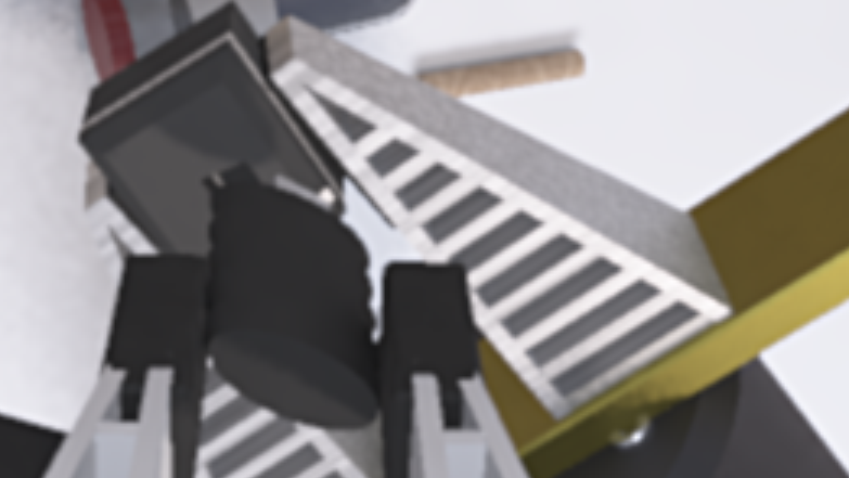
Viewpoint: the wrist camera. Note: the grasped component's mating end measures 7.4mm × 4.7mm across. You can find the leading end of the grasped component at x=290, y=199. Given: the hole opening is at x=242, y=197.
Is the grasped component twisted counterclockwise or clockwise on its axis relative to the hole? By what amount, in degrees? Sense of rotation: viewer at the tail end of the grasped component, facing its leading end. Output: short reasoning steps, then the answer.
Across its leading end, its midline runs from x=267, y=187 to x=313, y=210
Matched to the hole, that would run from x=275, y=179 to x=304, y=218
So it's rolled about 27° counterclockwise
So: 27 degrees counterclockwise
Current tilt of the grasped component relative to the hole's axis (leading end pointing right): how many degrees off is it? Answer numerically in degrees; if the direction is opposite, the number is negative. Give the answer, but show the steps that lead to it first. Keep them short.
Leading end at x=290, y=199
30 mm back along its center line: x=294, y=364
If it were straight, that would be at x=288, y=356
The difference has a component of 6.3 px right
At about 12.21 px/mm, that's 6.3 / 12.21 = 0.5 mm
Its tail end leans asin(0.5 / 30) = 1° that way, so its leading end points left
So: -1
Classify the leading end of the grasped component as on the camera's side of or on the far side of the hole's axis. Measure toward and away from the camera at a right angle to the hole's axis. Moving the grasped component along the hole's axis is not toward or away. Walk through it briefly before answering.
Leading end at x=290, y=199, hole at x=242, y=197
Gap along the axis ≈ 7.6 mm
Pushed straight in, it lands at x=290, y=166
Its miss has a component of 33.1 px towards the camera
Scale that way ≈ 9.13 px/mm
Offset = 33.1 / 9.13 = 3.6 mm
So: Camera's side
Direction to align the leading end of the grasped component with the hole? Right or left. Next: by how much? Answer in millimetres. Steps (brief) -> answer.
Leading end at x=290, y=199, hole at x=242, y=197
Gap along the axis ≈ 7.6 mm
Pushed straight in, it lands at x=290, y=166
Its miss has a component of 46.8 px right
Scale that way ≈ 9.99 px/mm
Offset = 46.8 / 9.99 = 4.7 mm
So: 4.7 mm left
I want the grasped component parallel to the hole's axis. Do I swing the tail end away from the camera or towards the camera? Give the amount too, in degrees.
1 degree towards
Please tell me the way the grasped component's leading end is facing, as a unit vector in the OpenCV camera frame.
[-0.02, -0.54, 0.84]
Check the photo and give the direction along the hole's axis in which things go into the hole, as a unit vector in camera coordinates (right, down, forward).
[-0.01, -0.52, 0.85]
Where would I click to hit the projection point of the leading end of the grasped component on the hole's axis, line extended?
x=240, y=230
